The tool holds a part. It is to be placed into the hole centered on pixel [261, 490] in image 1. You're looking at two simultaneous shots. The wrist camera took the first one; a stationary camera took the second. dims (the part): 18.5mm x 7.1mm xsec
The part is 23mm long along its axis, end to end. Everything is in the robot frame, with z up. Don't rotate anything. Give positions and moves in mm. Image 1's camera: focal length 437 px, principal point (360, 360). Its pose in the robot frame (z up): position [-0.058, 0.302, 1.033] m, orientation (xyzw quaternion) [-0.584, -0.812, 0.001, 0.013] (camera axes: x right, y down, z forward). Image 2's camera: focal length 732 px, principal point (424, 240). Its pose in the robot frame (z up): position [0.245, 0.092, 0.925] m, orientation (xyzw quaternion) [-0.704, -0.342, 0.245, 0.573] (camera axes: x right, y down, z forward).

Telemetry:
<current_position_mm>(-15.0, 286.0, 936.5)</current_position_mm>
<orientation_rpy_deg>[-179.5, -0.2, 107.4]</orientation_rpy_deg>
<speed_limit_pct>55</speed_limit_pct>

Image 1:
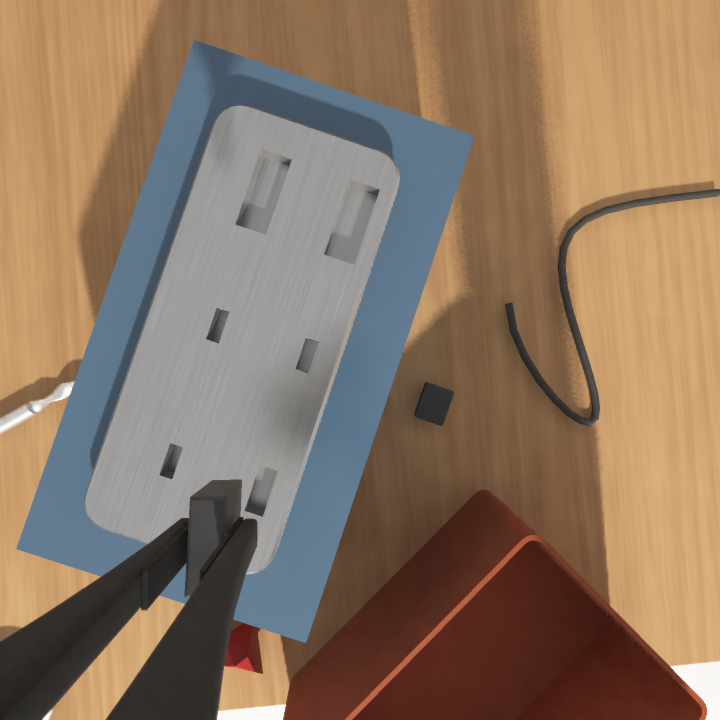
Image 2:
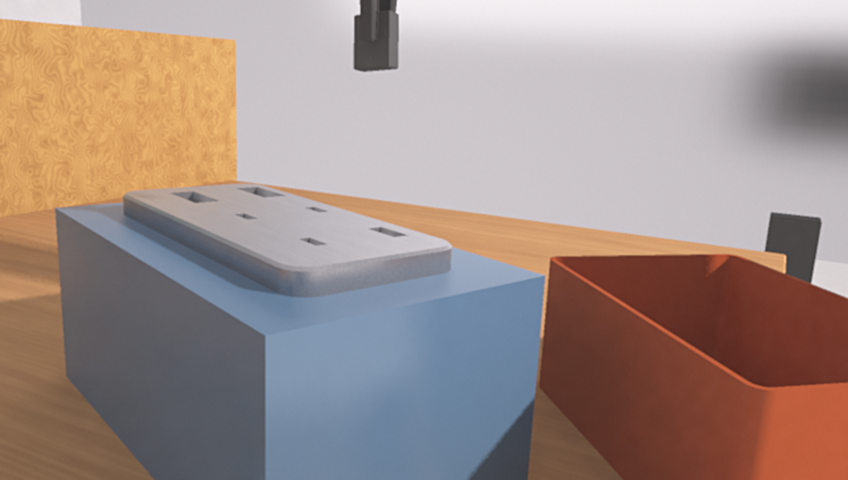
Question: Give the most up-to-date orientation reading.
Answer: [-179.5, -0.2, 107.4]

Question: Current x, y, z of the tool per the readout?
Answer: (-15.0, 286.0, 936.5)
